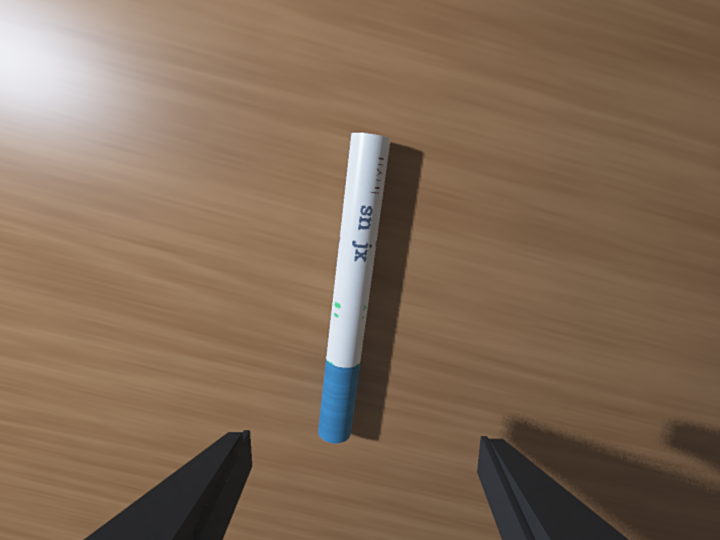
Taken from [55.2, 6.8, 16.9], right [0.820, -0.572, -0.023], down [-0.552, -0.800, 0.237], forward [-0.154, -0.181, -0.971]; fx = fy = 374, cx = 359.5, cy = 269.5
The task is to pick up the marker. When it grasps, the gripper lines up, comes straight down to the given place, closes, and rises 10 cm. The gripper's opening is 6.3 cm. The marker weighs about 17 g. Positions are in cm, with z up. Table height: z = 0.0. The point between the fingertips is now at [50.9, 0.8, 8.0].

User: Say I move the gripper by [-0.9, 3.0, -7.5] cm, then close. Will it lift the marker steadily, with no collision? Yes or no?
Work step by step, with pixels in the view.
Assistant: Open fingertips: [246, 298] and [382, 300]
Their height above the table: 0.5 cm
Way in: clear.
The fingers overlap it by 1.1 cm from their tips.
Width at the pads: 1.6 cm
Once gripped, the pads press on it head-on.
Weight: about 17 g
Center of mass: [350, 299], 0.1 cm horizontally from the middle of where it's gripped
The pads can hold that.
Answer: Yes
